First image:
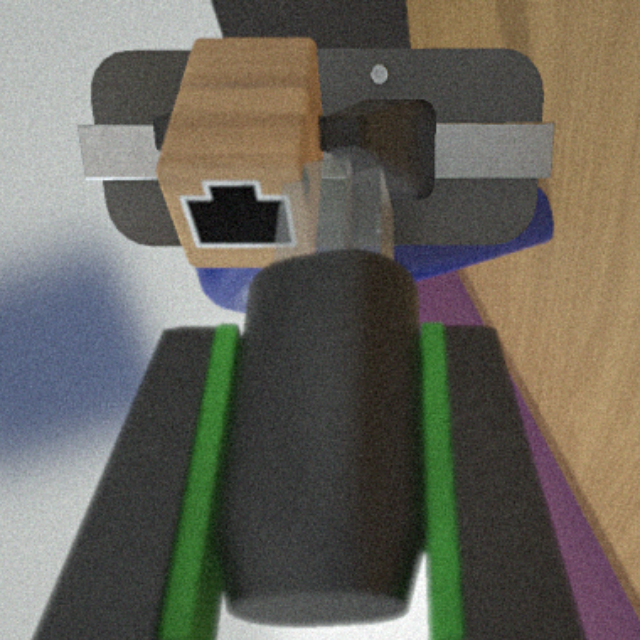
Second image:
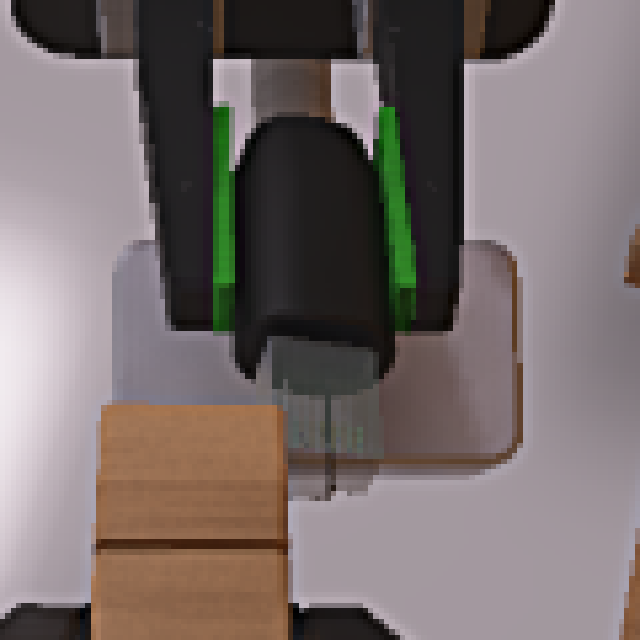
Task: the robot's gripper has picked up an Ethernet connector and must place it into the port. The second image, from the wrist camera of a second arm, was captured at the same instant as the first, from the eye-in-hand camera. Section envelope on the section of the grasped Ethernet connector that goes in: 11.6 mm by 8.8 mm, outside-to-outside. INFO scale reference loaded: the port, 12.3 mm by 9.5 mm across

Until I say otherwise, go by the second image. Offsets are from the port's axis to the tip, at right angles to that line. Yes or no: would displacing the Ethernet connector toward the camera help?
Yes

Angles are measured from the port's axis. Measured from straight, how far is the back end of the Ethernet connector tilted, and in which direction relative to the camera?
2.2°, toward the camera

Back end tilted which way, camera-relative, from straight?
Toward the camera.

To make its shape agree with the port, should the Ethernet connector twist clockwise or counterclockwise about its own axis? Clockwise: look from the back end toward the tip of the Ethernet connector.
clockwise

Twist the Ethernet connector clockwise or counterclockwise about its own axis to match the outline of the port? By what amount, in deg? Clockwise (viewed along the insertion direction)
clockwise, 11.7 degrees

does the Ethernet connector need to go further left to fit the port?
yes

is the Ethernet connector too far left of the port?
no
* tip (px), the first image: (338, 196)
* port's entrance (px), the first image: (240, 222)
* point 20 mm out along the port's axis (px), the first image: (219, 344)
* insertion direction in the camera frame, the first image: [0.00, -0.84, 0.54]
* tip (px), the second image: (320, 471)
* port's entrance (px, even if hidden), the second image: (192, 456)
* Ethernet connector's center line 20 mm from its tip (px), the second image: (313, 323)
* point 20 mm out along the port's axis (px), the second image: (193, 308)
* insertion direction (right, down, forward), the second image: [-0.01, 0.70, -0.71]
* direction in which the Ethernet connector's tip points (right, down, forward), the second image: [-0.01, 0.73, -0.69]
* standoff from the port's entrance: 3.3 mm
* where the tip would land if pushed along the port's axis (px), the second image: (321, 497)
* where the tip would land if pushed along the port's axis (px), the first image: (339, 178)
